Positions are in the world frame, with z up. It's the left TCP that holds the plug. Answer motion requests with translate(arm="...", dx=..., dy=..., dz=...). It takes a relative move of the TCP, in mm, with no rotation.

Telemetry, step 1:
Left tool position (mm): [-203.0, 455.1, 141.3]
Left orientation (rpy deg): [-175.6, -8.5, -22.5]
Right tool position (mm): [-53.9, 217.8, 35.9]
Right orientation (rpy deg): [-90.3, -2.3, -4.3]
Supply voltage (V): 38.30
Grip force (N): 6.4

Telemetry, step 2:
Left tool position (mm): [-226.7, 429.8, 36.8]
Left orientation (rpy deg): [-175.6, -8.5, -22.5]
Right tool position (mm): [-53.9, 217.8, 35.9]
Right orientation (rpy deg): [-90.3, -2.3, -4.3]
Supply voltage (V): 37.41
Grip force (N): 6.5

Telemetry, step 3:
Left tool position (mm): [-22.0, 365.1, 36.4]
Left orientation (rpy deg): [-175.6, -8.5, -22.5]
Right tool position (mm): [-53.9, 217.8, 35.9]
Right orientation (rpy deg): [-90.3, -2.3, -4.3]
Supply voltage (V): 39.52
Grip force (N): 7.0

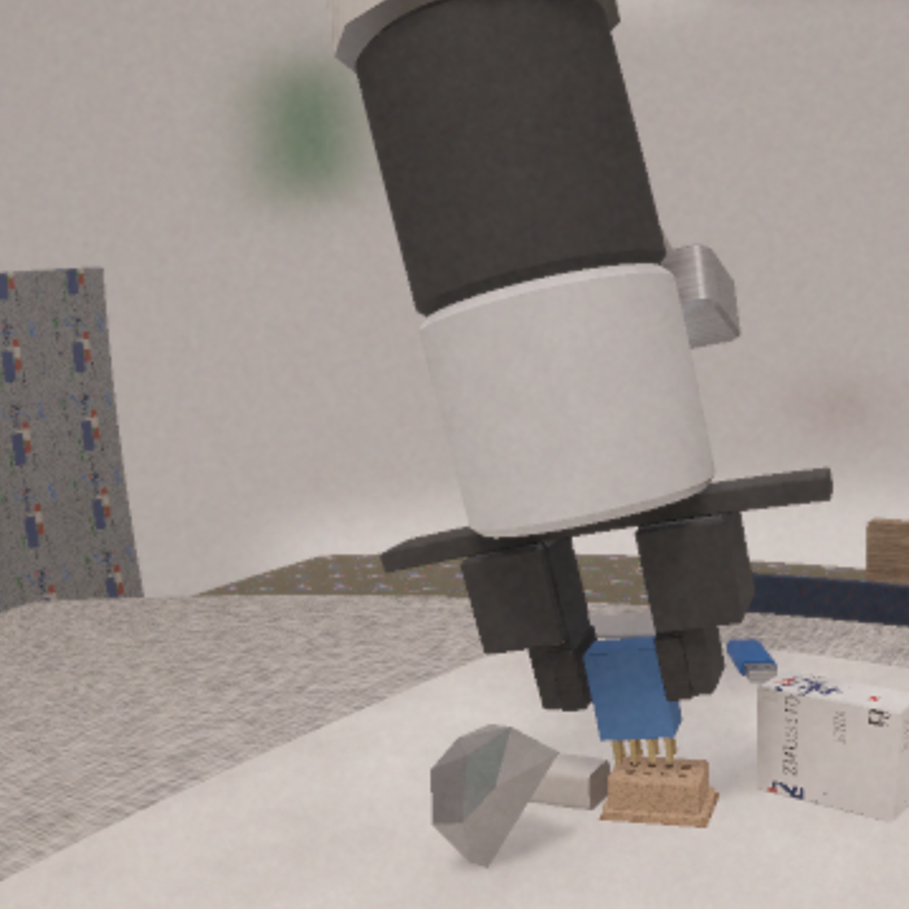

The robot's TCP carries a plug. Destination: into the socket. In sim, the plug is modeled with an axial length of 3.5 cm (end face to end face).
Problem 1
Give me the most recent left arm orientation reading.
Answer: [-175.6, -8.5, -22.5]
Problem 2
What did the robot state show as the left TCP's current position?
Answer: [-22.0, 365.1, 36.4]
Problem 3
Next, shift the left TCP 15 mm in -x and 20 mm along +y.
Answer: translate(arm="left", dx=-15.0, dy=20.0, dz=0.0)
